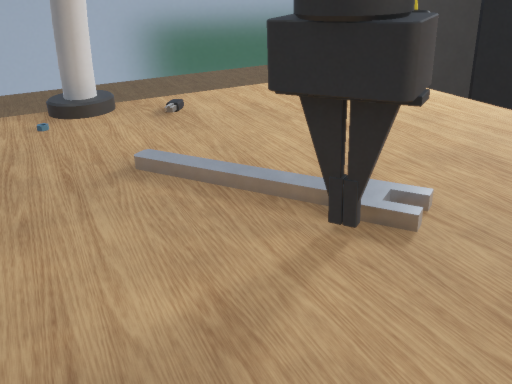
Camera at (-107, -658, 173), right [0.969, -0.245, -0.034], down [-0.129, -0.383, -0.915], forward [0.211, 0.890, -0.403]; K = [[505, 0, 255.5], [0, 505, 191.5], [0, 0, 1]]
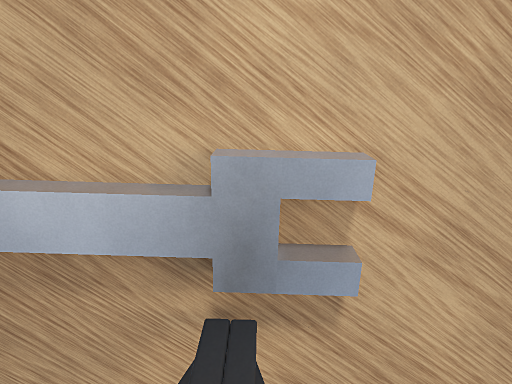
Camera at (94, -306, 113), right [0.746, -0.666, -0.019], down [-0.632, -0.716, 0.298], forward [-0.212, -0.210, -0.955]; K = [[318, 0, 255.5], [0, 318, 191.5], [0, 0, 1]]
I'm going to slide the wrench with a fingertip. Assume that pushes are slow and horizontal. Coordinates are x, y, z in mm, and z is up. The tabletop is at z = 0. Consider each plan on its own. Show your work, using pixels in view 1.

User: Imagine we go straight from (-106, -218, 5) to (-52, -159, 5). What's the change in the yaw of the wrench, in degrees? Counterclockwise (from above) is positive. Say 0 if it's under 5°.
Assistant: Center of mass: (275, 182)
Path: (144, 174) to (195, 147)
Looking along the push, its line passes 119 mm left of the center of mass.
Pushing on the left turns it clockwise.
Answer: -21

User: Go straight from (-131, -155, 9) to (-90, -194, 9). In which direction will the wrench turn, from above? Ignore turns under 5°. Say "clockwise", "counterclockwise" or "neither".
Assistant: Center of mass: (275, 182)
Path: (116, 151) to (160, 159)
The line of the push goes through the center of mass.
That leaves almost no lever to turn it.
Answer: neither

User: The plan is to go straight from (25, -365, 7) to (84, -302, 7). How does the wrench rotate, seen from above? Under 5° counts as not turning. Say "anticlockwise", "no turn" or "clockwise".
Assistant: Center of mass: (275, 182)
Path: (343, 222) to (379, 179)
Looking along the push, its line passes 77 mm right of the center of mass.
Pushing on the right turns it counterclockwise.
Answer: anticlockwise

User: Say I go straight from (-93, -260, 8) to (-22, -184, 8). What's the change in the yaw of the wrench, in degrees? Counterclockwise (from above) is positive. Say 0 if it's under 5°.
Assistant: Center of mass: (275, 182)
Path: (162, 187) to (228, 150)
Looking along the push, its line passes 80 mm left of the center of mass.
Pushing on the left turns it clockwise.
Answer: -26

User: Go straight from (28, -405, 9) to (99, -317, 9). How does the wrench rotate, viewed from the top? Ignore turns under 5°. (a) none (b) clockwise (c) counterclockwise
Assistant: Center of mass: (275, 182)
Path: (373, 247) to (404, 182)
Looking along the push, its line passes 101 mm right of the center of mass.
Pushing on the right turns it counterclockwise.
Answer: c
